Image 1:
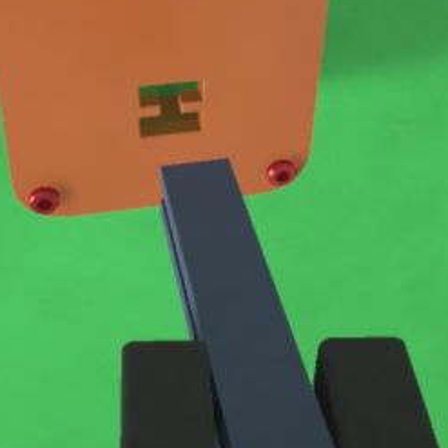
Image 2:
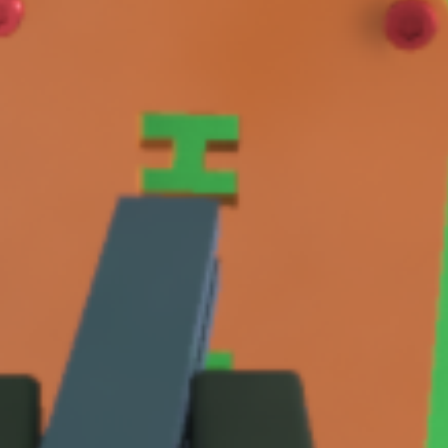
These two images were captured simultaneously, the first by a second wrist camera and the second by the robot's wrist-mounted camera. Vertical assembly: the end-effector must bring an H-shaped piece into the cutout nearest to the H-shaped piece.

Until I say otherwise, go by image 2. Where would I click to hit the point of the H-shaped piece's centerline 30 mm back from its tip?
[134, 388]
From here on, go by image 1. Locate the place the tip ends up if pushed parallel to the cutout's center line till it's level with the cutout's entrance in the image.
[171, 108]
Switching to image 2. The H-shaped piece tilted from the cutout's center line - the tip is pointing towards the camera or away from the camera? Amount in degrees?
0°
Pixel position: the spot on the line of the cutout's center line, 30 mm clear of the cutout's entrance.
[159, 285]
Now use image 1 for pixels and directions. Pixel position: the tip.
[193, 184]
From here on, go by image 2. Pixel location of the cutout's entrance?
[187, 160]
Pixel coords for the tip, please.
[170, 239]
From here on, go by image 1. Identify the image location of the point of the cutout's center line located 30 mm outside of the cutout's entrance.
[207, 237]
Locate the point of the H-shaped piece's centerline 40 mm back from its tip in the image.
[265, 427]
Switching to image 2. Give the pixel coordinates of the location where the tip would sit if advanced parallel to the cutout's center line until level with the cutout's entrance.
[187, 162]
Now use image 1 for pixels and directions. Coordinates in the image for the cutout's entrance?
[171, 109]
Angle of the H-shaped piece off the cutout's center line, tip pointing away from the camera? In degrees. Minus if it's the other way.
0
